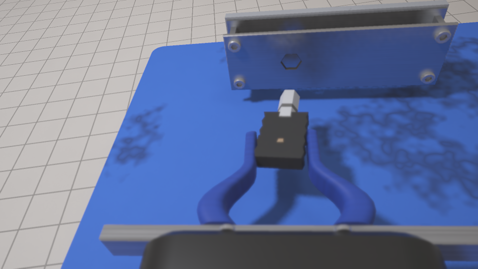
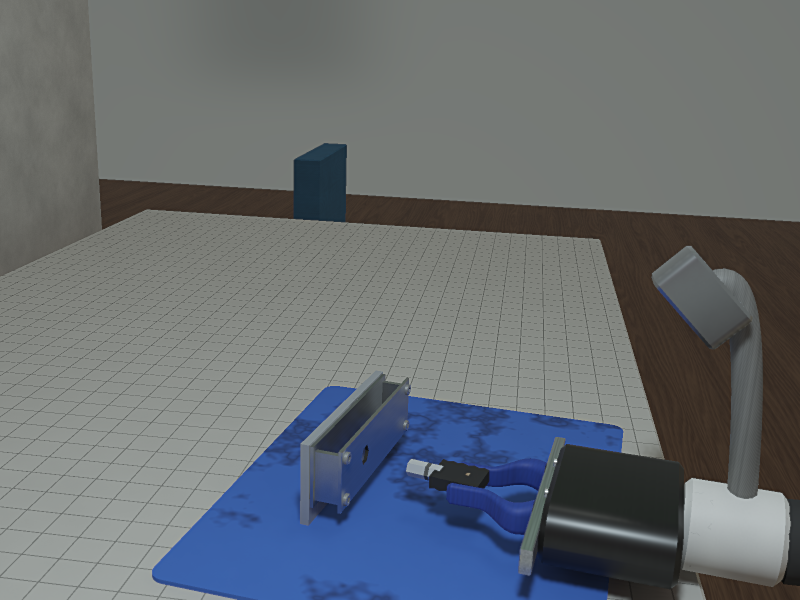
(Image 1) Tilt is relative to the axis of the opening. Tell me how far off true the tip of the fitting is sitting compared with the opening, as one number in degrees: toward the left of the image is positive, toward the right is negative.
-6.5°

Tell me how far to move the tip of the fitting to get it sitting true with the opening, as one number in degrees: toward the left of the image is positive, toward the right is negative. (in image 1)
6.5°

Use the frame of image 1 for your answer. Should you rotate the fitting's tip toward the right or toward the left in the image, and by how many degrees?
Toward the left, 6.5°

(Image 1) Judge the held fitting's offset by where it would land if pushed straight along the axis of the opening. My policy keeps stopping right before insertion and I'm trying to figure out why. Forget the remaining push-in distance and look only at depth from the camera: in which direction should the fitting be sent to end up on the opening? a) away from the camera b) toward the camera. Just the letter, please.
b
